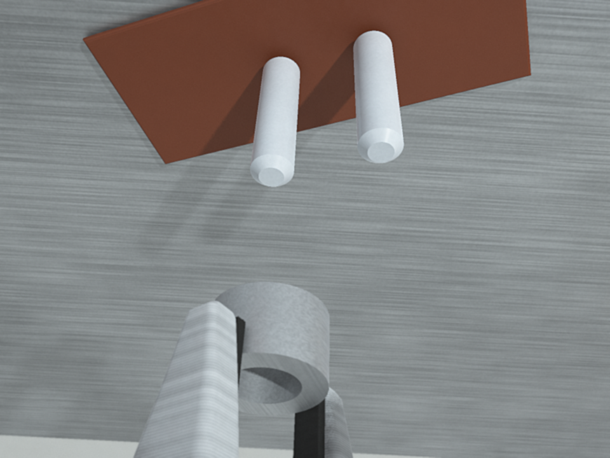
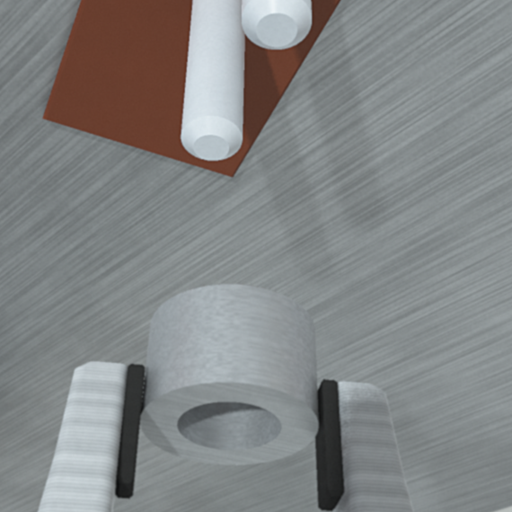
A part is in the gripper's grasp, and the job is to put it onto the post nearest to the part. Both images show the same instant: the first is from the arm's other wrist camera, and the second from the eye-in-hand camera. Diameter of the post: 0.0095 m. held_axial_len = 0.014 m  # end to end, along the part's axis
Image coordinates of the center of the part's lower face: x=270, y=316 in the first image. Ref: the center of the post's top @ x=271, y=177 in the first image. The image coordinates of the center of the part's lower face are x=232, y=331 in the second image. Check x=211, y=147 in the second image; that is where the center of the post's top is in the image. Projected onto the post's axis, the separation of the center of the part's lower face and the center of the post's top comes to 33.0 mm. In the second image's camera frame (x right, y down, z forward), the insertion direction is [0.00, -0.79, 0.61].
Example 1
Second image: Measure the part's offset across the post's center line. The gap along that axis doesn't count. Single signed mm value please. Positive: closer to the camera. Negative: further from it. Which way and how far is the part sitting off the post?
-1.0
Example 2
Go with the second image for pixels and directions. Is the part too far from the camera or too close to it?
Too far from the camera, by 1.0 mm.
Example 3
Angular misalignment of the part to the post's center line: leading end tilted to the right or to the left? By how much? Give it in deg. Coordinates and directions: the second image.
0°
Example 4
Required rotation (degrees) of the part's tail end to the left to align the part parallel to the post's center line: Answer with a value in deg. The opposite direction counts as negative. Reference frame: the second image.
0
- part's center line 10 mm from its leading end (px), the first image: x=265, y=365
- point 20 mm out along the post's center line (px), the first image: x=264, y=248
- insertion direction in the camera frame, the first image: [0.03, -0.74, 0.67]
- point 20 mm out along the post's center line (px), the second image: x=205, y=248
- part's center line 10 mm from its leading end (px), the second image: x=230, y=398
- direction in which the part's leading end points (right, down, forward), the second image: [0.01, -0.79, 0.61]
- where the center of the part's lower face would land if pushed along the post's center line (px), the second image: x=237, y=153
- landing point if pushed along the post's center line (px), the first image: x=280, y=190
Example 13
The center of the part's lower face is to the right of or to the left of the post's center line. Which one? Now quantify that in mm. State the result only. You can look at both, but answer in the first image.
2.2 mm right
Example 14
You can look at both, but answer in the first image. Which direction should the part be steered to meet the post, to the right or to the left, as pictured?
It should be steered to the left.
